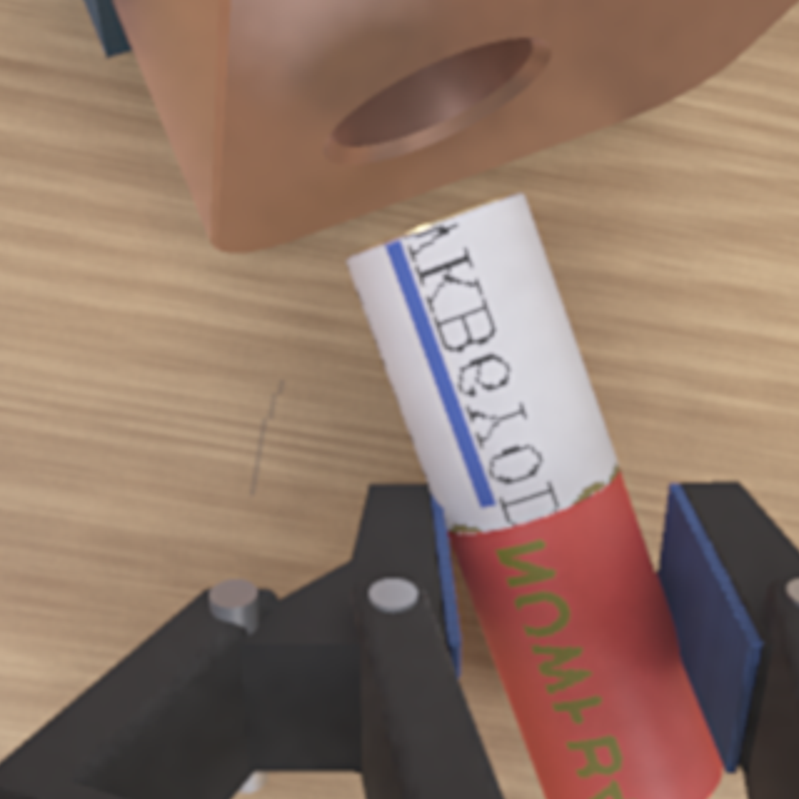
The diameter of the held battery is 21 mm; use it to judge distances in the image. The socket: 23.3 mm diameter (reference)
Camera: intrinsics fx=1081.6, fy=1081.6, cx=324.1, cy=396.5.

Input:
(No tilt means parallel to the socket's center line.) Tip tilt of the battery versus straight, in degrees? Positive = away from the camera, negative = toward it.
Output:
-10°
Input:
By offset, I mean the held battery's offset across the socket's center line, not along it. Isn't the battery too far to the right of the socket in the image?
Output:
No
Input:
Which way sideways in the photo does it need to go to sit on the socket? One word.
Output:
right
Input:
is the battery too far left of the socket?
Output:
yes
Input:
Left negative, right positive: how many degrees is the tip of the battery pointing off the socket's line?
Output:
3°
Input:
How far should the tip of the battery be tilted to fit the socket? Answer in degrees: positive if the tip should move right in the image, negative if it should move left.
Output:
-3°
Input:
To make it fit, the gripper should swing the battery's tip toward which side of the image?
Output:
Left
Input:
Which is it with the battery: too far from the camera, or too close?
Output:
Too far from the camera, 5.3 mm.
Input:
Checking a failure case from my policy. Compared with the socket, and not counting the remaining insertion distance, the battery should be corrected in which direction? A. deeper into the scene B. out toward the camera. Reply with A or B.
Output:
B
